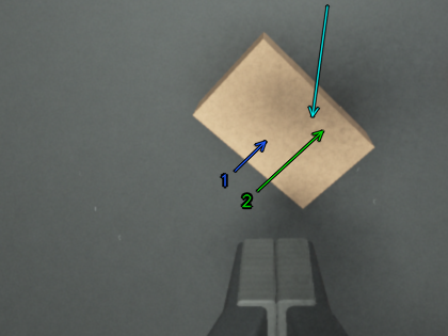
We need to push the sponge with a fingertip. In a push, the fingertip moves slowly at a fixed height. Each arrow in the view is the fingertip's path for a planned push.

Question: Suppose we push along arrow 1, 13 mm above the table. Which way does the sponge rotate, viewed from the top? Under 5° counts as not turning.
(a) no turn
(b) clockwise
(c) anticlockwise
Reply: a
